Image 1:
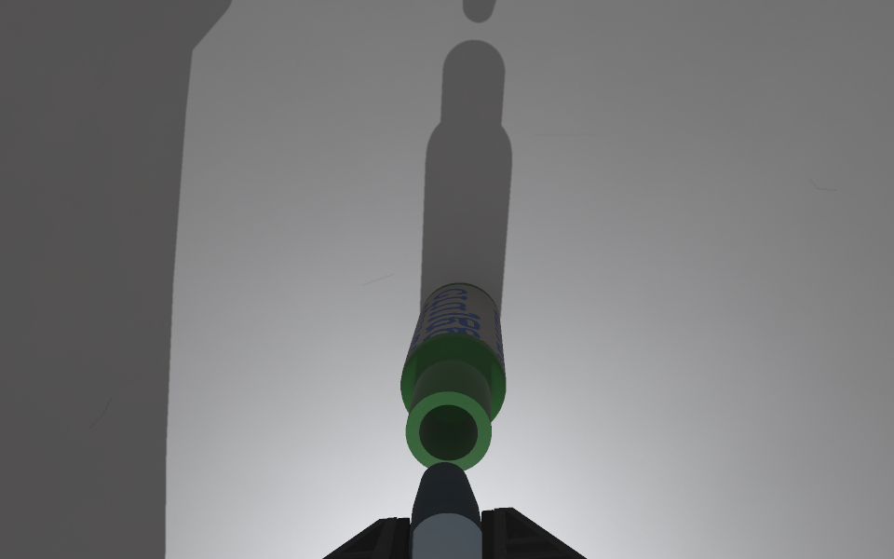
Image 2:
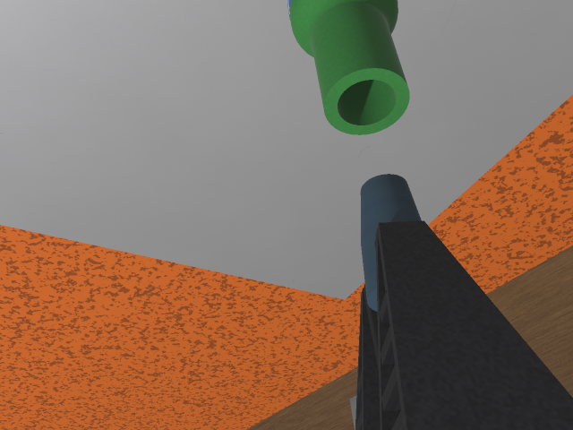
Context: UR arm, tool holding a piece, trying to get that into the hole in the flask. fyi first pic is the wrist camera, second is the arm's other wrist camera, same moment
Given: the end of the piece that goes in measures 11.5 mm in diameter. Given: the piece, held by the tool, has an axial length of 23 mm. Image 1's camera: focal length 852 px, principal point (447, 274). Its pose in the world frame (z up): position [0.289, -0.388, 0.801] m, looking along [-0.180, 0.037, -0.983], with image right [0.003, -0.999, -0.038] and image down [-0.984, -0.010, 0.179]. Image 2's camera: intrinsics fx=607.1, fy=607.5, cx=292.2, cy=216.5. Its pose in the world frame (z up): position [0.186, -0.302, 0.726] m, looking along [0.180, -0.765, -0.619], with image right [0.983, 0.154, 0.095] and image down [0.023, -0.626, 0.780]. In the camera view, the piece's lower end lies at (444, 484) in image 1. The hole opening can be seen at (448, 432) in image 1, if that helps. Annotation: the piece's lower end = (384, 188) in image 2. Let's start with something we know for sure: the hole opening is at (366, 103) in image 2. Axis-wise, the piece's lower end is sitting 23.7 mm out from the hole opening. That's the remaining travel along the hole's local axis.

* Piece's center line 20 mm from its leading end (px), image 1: (446, 540)
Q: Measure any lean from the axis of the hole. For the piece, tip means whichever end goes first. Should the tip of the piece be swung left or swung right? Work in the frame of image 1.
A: It should be swung right.
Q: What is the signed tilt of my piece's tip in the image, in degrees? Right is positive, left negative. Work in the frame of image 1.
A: -4°
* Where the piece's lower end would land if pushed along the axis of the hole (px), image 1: (449, 436)
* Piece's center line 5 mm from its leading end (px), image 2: (388, 210)
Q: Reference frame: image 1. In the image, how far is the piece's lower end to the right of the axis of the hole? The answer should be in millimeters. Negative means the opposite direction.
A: 0.2
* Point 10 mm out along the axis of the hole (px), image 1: (446, 451)
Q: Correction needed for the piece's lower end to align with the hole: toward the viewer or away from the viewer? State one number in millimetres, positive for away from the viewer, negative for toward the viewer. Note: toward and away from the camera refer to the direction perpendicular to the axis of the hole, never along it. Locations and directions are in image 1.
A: -0.8
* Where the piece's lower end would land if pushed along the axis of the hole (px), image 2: (362, 103)
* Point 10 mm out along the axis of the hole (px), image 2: (375, 136)
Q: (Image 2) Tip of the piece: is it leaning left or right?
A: Right.
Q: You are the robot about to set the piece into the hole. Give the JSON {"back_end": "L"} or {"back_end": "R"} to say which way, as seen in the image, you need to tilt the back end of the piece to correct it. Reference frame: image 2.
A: {"back_end": "R"}
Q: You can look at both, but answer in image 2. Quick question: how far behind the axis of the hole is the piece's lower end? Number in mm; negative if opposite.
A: -0.2
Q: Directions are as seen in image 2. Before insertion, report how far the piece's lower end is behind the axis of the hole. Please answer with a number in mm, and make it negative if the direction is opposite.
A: -0.2
